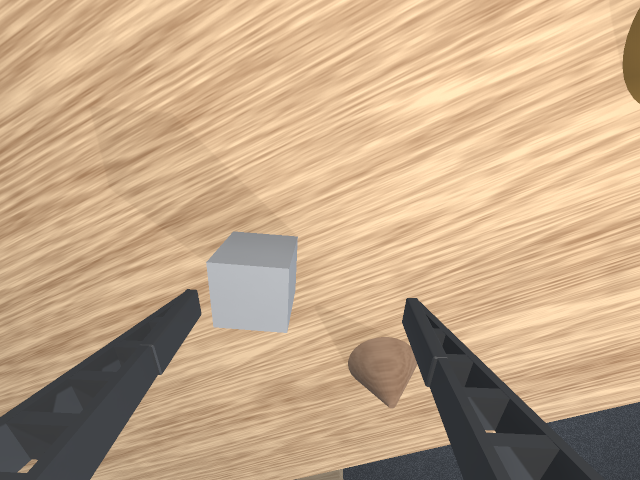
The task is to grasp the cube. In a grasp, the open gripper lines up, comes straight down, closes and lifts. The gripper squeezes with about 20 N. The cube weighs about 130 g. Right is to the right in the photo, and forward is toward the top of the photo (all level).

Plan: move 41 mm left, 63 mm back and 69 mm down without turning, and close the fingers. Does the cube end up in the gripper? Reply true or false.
false

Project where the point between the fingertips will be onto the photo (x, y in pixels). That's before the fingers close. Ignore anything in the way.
(262, 315)

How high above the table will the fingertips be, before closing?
21 mm

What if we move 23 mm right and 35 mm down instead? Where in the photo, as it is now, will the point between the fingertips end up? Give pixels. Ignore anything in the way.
(343, 271)

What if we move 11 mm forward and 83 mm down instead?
(310, 226)

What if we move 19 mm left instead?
(263, 305)

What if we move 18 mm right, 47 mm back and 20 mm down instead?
(335, 346)

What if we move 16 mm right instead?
(333, 306)

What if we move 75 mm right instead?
(452, 308)

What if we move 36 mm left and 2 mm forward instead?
(229, 301)
